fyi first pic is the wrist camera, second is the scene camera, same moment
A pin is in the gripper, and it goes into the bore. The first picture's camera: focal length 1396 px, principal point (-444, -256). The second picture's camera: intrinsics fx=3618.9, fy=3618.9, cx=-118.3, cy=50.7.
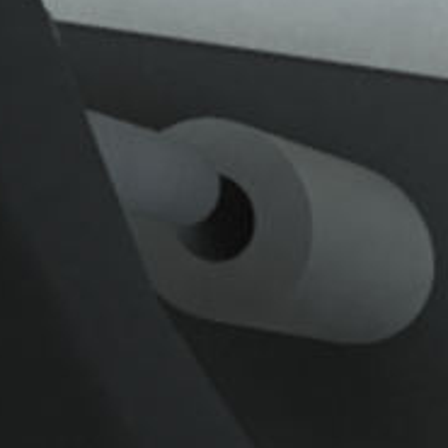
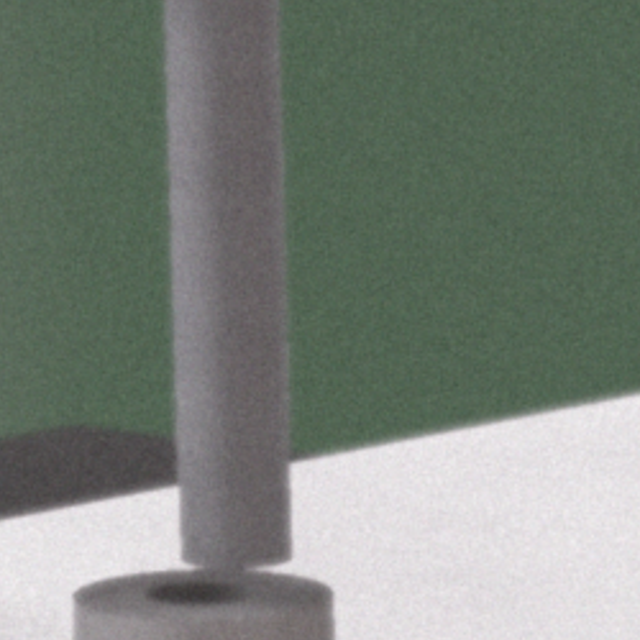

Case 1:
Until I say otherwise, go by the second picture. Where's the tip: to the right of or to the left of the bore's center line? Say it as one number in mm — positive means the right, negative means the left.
2.3

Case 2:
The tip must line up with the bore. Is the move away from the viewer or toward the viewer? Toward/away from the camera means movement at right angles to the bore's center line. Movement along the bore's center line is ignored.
Away

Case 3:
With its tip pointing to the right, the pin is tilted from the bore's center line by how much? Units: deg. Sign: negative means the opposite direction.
0.0

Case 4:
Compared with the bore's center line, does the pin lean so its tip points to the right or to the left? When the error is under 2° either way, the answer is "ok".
ok
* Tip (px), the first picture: (179, 182)
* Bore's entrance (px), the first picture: (212, 216)
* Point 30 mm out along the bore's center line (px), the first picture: (21, 166)
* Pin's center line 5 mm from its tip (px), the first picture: (150, 174)
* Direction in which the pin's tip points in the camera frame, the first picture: [0.76, 0.32, 0.57]
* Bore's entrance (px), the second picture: (202, 593)
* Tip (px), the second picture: (236, 558)
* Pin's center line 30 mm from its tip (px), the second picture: (224, 96)
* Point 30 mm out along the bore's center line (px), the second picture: (189, 136)
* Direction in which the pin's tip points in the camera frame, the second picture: [0.03, 1.00, 0.05]
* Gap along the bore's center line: 2.7 mm
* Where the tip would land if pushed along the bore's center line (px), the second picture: (237, 599)
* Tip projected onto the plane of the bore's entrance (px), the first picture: (193, 187)
